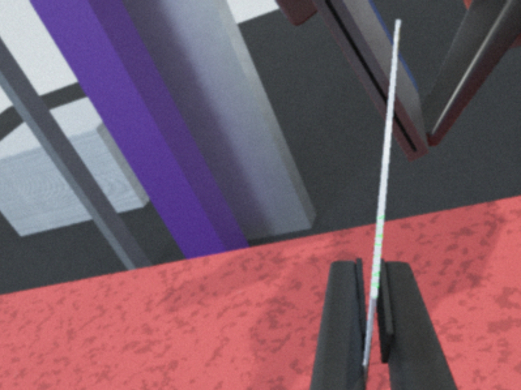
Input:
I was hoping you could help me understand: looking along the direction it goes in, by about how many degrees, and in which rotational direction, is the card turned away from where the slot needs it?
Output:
32° clockwise

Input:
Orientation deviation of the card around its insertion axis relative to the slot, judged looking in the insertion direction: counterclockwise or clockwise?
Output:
clockwise

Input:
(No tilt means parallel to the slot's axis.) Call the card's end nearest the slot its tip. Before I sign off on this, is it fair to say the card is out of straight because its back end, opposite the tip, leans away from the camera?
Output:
Yes

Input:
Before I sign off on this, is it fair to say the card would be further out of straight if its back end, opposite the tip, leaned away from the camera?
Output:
Yes

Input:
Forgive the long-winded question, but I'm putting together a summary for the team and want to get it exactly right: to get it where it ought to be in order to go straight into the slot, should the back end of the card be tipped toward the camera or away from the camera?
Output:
Toward

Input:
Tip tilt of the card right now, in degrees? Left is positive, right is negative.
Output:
-6°

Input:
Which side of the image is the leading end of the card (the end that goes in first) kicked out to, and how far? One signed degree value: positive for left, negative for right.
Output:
-6°

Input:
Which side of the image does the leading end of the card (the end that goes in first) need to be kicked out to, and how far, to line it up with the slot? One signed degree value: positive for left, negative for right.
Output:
6°

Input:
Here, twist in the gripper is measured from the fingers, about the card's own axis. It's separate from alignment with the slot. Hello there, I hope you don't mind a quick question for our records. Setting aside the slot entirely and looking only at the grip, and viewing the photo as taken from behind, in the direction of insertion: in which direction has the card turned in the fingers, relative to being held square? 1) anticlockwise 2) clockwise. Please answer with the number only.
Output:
1

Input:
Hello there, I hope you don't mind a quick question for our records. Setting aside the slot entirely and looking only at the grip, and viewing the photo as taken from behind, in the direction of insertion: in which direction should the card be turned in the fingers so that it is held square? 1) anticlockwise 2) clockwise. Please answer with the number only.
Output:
2

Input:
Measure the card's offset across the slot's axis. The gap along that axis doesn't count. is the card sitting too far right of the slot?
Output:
yes

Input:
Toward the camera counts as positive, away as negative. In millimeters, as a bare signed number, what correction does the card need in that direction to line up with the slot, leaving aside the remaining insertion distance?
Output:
8
